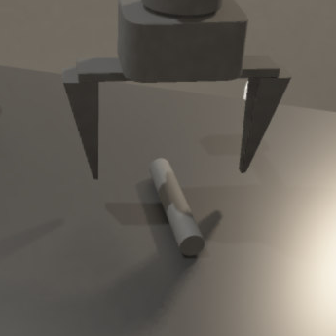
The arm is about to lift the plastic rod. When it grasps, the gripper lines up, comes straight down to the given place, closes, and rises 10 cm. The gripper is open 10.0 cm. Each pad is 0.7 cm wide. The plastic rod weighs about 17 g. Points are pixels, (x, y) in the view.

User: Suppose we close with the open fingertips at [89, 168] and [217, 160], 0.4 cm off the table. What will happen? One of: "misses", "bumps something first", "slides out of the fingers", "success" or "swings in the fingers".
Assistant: misses
